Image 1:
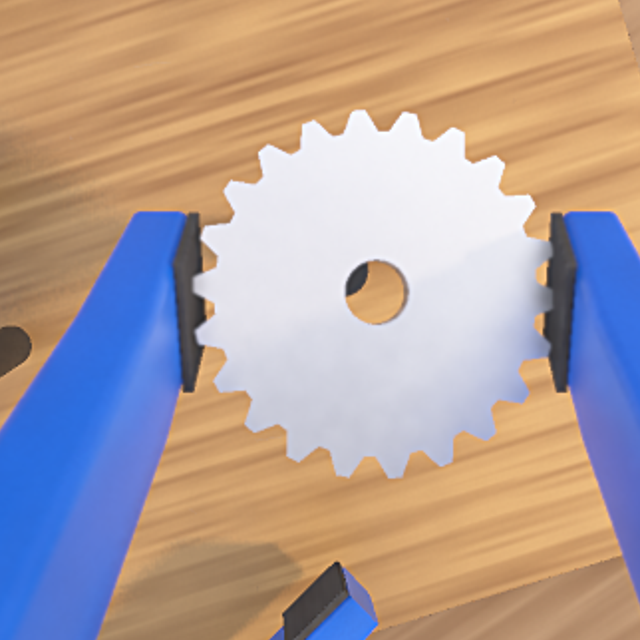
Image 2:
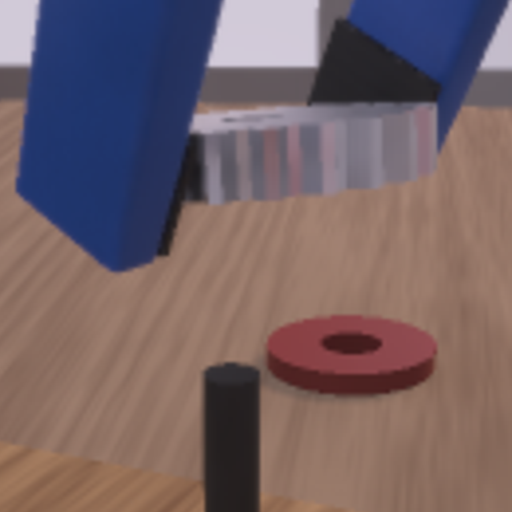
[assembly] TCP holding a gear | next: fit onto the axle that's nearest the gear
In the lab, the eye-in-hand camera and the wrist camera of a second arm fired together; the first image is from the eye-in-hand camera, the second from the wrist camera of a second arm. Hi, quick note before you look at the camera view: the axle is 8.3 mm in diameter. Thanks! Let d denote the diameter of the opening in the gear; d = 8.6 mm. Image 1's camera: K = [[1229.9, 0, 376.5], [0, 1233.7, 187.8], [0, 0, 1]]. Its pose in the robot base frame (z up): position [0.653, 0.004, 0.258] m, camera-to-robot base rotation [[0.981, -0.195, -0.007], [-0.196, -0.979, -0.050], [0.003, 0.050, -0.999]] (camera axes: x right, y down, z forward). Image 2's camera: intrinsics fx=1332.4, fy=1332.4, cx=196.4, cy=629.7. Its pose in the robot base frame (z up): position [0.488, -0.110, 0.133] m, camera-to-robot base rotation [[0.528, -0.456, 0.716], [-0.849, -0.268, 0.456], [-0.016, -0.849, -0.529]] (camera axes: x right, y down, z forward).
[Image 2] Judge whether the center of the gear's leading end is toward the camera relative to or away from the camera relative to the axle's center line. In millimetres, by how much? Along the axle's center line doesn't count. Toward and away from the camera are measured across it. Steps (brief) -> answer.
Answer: Leading end at (255, 181), axle at (231, 373)
Gap along the axis ≈ 25.7 mm
Pushed straight on, it lands at (253, 364)
Its miss has a component of 9.4 px away from the camera
Scale that way ≈ 2.52 px/mm
Offset = 9.4 / 2.52 = 3.7 mm
Answer: away, 3.7 mm
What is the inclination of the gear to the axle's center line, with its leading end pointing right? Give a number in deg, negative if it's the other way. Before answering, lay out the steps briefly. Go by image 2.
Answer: Leading end at (255, 181)
10 mm back along its center line: (250, 101)
If it were straight, that would be at (255, 102)
The difference has a component of 4.9 px left
At about 7.64 px/mm, that's 4.9 / 7.64 = 0.6 mm
Its back end leans asin(0.6 / 10) = 3° that way, so its leading end points right
Answer: +3
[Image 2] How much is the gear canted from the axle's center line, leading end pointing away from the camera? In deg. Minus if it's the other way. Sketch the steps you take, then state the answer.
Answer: If it were straight, the gear would be seen about 77° from end-on
It's seen about 85° from end-on
Its back end leans 85 - 77 = 8° away from the camera, so its leading end points toward the camera
Answer: -8
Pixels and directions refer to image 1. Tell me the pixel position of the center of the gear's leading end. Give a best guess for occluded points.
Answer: (373, 292)
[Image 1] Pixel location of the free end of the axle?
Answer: (342, 270)
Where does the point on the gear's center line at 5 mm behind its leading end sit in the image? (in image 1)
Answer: (375, 292)
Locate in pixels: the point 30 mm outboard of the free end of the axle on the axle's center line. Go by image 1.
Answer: (336, 297)
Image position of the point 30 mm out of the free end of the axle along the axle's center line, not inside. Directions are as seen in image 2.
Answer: (230, 155)
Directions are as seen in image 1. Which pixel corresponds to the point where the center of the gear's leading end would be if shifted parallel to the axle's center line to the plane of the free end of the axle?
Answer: (373, 270)
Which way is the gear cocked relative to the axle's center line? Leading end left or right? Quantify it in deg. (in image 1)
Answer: left, 3°
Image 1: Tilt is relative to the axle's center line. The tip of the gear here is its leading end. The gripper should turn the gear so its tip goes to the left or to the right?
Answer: So the tip goes to the right.
